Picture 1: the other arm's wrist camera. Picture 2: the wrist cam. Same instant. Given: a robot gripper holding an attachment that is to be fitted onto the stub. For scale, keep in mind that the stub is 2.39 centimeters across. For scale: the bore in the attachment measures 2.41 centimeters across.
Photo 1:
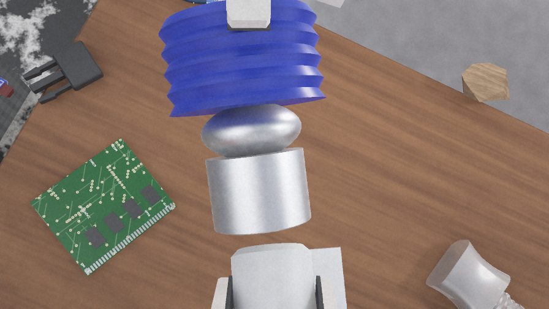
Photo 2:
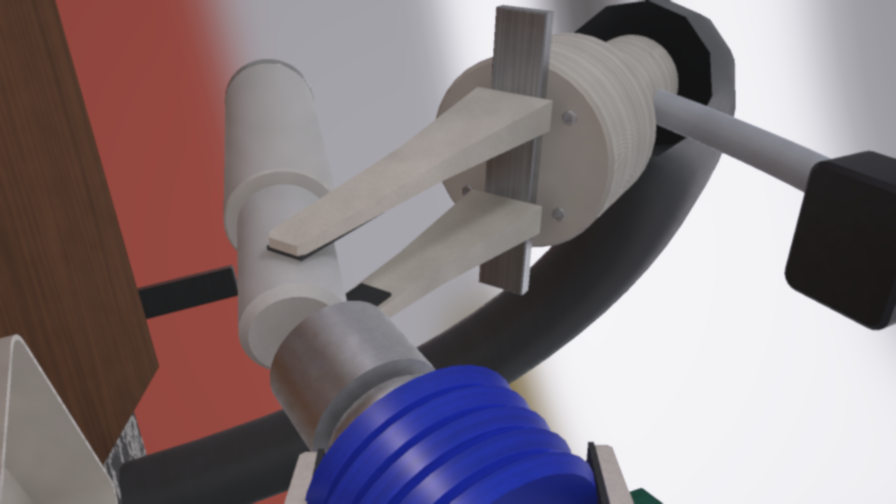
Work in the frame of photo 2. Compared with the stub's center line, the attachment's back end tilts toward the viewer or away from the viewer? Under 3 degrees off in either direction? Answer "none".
away

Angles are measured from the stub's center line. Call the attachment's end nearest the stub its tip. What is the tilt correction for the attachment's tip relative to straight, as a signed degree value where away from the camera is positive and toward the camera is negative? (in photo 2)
+4°

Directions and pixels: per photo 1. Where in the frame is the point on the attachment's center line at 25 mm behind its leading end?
(252, 137)

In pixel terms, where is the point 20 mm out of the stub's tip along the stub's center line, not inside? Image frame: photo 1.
(265, 183)

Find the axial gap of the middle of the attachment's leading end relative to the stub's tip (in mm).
7

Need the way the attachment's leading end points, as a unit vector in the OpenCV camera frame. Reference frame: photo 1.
[0.12, 0.99, 0.06]

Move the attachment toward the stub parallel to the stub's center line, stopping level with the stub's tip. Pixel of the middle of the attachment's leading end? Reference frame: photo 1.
(264, 245)

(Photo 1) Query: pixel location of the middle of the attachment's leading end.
(262, 223)

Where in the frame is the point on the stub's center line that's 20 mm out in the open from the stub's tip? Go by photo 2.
(303, 398)

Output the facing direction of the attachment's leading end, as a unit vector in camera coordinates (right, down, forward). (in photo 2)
[-0.55, -0.50, 0.67]

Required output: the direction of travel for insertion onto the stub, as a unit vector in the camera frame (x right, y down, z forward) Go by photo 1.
[0.08, 0.95, -0.30]

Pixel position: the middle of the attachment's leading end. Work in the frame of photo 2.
(332, 356)

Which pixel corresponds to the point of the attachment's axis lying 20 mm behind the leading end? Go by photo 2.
(379, 418)

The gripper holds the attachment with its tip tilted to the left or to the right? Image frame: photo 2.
The tip is tilted to the left.

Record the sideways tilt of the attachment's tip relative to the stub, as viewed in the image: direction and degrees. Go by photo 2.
Left, 20°

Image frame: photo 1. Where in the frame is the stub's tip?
(270, 247)

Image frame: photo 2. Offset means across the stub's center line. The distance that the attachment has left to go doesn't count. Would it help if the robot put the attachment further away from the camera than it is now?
No

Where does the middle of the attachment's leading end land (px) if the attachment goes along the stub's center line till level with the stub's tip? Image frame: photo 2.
(329, 338)

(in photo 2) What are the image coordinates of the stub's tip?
(296, 335)

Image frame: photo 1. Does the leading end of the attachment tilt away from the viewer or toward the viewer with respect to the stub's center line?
away

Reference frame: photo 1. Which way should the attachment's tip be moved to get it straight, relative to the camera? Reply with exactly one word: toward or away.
toward
